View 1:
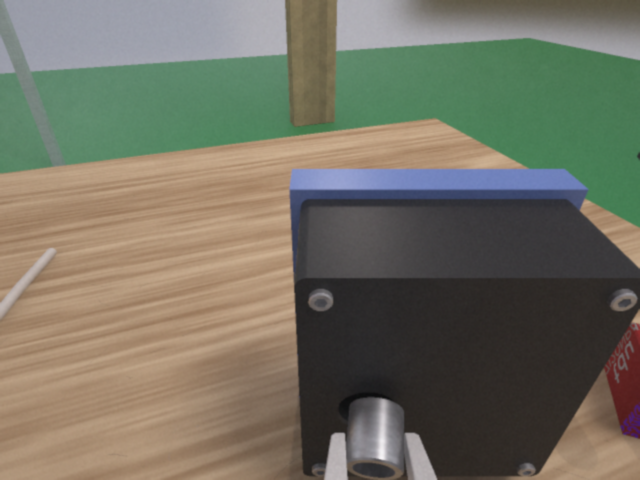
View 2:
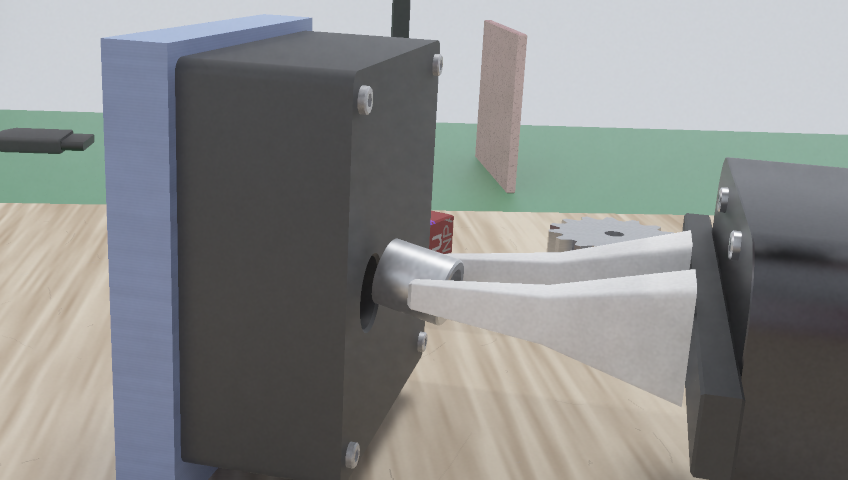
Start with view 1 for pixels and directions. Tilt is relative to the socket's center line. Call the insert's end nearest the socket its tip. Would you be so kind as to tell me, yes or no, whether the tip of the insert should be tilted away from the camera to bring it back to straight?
Yes

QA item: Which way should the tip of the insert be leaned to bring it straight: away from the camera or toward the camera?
The tip should be leaned 9° away from the camera.

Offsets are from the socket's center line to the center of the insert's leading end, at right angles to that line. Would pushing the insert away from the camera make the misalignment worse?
No

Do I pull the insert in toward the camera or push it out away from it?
Push it out away from the camera, 4 mm.

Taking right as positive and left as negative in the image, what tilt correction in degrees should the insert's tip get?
-10°

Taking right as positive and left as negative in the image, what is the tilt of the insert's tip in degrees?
10°

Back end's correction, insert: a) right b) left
a

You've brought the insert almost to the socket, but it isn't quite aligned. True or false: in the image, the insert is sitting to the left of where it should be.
False

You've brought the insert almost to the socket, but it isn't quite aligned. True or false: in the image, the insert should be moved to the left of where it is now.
True
